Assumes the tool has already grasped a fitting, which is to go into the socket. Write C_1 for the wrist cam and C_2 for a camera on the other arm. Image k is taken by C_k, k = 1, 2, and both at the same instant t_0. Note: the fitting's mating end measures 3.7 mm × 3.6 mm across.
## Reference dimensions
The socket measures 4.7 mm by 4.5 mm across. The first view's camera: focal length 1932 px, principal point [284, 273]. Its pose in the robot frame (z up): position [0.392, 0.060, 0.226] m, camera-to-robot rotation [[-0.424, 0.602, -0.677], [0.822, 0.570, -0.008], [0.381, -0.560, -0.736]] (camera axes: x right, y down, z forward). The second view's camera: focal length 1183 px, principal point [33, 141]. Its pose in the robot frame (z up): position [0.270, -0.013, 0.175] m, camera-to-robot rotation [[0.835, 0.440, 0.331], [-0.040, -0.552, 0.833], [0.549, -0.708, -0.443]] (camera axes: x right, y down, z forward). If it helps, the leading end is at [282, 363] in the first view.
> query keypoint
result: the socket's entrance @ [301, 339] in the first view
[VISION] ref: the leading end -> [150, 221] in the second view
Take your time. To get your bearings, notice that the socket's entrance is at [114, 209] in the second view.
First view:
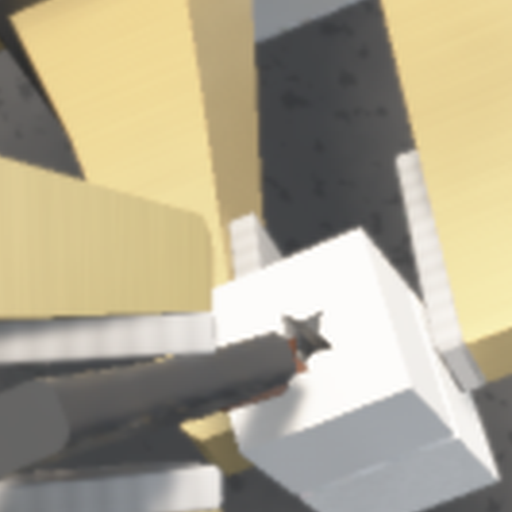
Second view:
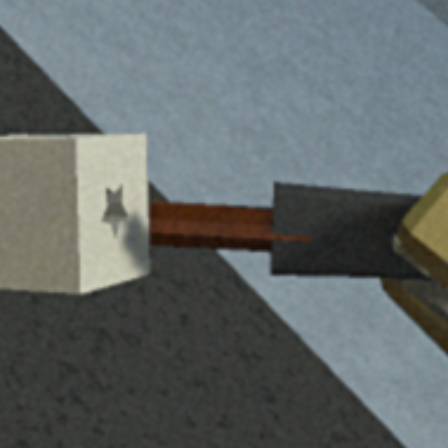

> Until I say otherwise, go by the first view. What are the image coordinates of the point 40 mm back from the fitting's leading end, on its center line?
[23, 431]
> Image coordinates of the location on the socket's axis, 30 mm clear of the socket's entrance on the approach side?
[106, 150]
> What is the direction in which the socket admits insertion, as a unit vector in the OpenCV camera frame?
[0.34, 0.35, 0.87]
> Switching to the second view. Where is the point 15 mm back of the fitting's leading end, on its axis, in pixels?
[341, 232]
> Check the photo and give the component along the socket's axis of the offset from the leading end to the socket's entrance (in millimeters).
2 mm
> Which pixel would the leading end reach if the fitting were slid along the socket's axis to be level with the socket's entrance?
[126, 220]
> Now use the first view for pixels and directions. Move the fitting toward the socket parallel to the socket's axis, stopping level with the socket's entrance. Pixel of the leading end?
[293, 373]
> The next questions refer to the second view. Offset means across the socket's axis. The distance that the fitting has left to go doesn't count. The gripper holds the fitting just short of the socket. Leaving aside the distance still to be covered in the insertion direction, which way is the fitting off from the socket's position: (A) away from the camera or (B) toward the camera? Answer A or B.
A
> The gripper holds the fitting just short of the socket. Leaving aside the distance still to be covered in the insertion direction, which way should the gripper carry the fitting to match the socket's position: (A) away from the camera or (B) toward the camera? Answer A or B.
B
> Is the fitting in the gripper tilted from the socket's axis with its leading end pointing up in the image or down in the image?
Up
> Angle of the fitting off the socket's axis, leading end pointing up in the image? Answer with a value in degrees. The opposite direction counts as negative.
+2
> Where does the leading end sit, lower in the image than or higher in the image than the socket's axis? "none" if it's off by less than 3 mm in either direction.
none
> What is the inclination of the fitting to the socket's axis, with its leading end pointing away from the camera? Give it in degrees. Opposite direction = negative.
-23
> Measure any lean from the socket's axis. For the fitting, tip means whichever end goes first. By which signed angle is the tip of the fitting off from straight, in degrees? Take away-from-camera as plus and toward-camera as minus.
-23°
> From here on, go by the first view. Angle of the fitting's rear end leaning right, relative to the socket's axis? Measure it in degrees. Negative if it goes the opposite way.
+2
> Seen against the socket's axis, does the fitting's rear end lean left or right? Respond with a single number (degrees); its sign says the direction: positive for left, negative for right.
-2
